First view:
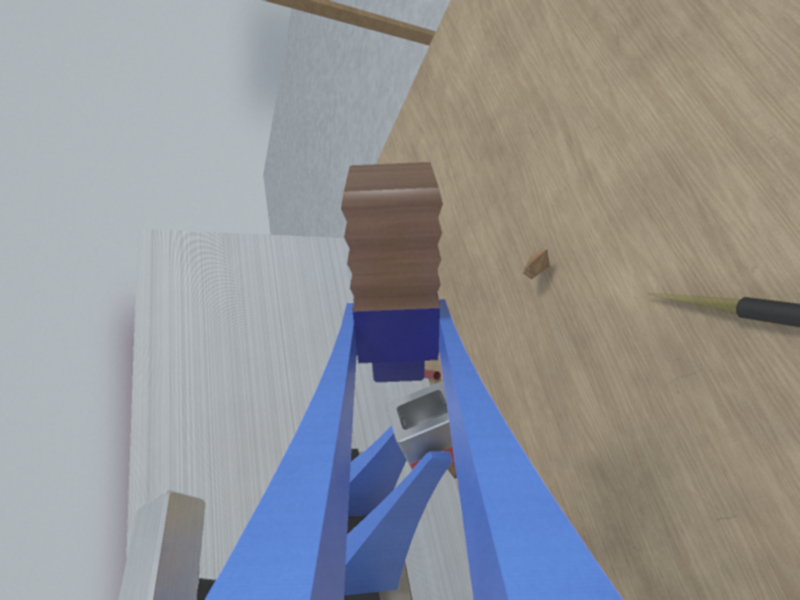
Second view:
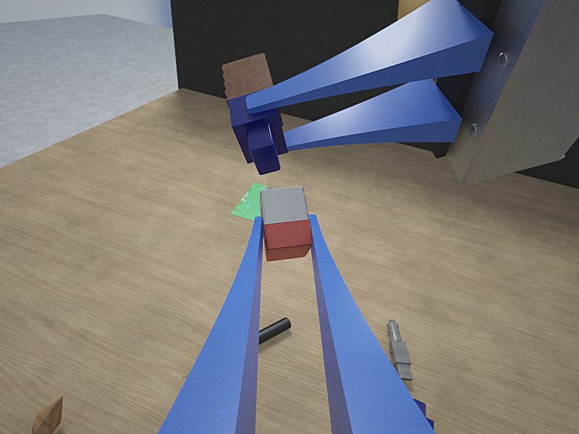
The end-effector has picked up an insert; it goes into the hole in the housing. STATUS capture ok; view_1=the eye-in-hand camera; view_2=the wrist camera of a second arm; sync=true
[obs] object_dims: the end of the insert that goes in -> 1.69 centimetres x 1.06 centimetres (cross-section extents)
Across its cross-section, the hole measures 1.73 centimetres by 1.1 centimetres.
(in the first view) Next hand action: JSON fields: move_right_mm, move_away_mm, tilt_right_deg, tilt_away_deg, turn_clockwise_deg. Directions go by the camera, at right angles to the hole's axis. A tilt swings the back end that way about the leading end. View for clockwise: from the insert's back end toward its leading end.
{"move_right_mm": 2.0, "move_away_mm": -4.0, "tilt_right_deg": -16, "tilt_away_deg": -1, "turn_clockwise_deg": -12}
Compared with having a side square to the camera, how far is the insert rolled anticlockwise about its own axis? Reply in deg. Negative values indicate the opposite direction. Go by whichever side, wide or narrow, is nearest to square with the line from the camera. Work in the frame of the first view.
0
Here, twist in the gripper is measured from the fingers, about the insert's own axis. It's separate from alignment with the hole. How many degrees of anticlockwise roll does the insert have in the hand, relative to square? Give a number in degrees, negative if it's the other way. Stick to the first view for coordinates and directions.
0
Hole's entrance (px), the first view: (422, 409)
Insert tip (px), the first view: (398, 371)
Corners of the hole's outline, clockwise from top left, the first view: (395, 407), (439, 388), (450, 411), (403, 431)
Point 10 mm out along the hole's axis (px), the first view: (414, 391)
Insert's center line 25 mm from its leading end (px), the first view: (396, 308)
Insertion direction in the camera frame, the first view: [0.30, 0.74, 0.60]
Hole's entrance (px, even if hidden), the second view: (280, 199)
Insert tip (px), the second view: (266, 160)
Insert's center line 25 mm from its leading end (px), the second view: (258, 123)
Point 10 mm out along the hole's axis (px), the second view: (277, 178)
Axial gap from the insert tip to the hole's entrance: 17.8 mm
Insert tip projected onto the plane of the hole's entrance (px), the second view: (271, 198)
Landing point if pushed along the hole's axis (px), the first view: (413, 403)
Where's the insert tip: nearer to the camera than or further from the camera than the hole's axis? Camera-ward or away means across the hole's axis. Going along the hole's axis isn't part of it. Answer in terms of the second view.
Nearer
